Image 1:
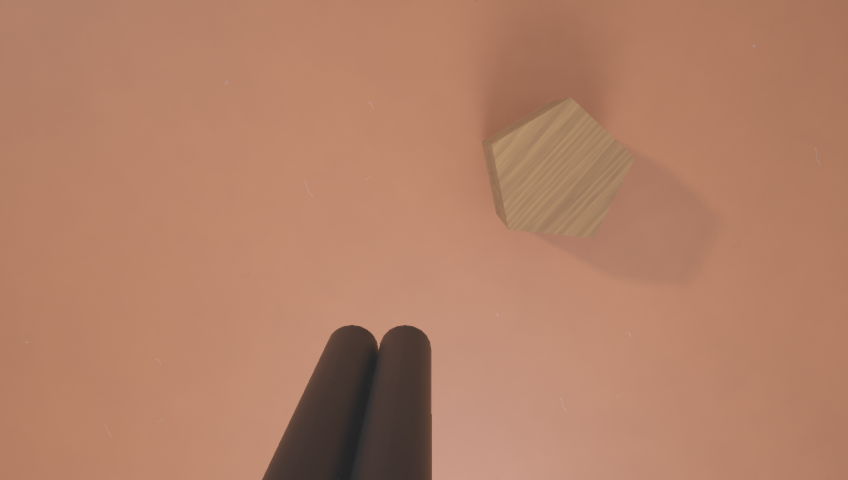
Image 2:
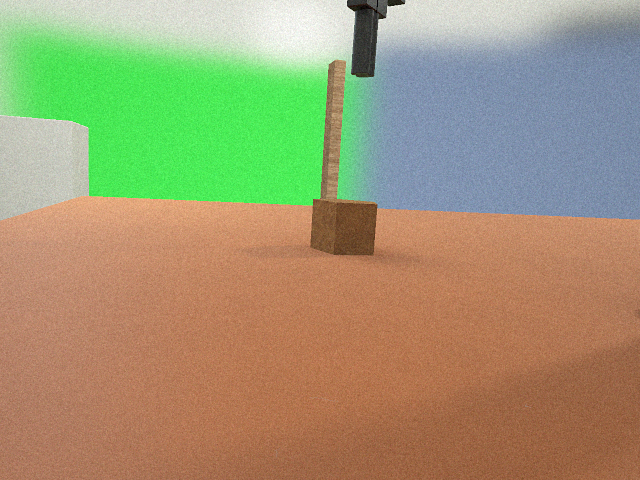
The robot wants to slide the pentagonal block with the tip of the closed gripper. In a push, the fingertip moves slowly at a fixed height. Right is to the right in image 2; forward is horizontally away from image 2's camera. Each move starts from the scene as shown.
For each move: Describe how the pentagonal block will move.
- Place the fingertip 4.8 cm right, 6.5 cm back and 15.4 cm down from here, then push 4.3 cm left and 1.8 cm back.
It slides, and turns clockwise by about 30° (seen from above).
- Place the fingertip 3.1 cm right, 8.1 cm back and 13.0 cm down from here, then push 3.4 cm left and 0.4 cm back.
It slides, and turns clockwise by about 35° (seen from above).
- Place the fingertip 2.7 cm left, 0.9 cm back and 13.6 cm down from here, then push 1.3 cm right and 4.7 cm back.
It slides along with almost no turn.
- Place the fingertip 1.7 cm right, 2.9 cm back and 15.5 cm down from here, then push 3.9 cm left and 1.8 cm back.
It slides, and turns counterclockwise by about 30° (seen from above).
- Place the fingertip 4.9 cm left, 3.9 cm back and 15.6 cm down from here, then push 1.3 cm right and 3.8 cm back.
It slides, and turns counterclockwise by about 30° (seen from above).
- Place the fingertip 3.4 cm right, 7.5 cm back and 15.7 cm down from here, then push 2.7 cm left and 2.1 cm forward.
It slides, and turns counterclockwise by about 30° (seen from above).
